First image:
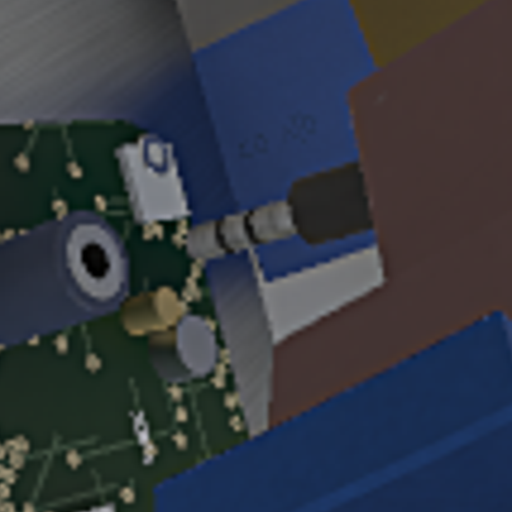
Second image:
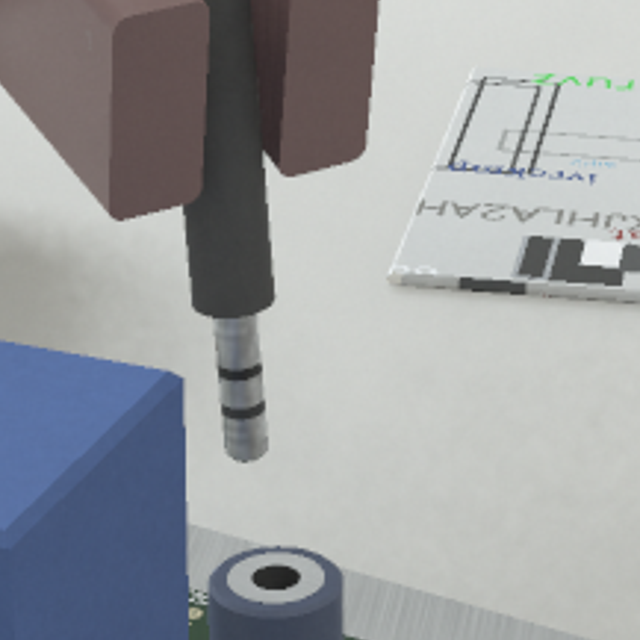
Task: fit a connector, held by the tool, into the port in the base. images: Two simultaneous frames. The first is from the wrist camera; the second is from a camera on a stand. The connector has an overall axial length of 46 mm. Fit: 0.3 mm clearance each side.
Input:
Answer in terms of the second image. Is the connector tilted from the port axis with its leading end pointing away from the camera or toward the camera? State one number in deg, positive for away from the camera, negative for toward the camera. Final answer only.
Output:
0
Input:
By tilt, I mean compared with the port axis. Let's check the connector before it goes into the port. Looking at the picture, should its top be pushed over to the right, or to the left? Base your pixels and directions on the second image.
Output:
Right
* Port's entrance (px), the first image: (95, 260)
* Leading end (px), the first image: (192, 245)
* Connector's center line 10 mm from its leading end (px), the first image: (273, 221)
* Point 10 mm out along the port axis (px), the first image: (166, 234)
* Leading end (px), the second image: (247, 455)
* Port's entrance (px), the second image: (276, 578)
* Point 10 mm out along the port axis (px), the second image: (275, 472)
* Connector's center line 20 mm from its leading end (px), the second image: (227, 231)
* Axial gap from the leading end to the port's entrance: 12 mm
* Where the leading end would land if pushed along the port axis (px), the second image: (248, 580)
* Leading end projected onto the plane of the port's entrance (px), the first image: (108, 276)
